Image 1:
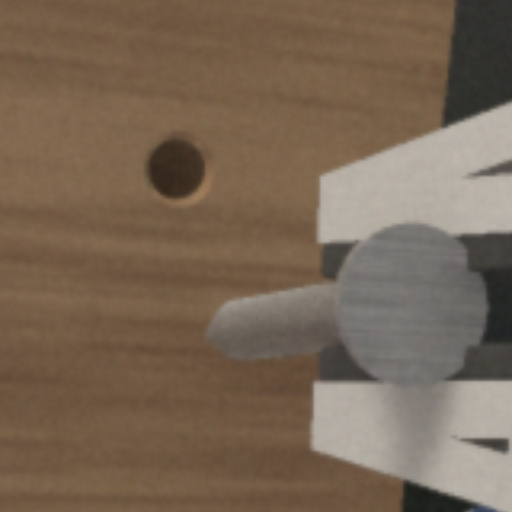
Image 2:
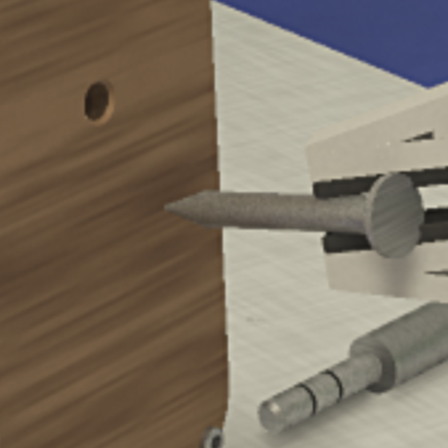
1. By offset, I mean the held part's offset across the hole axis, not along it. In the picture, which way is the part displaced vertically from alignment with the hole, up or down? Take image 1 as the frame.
Down

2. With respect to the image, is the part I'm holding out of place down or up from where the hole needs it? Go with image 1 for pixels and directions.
down

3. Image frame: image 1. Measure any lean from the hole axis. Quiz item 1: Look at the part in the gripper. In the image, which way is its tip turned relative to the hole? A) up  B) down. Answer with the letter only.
B

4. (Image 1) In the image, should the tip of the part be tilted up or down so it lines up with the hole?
up

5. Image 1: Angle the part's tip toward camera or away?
toward
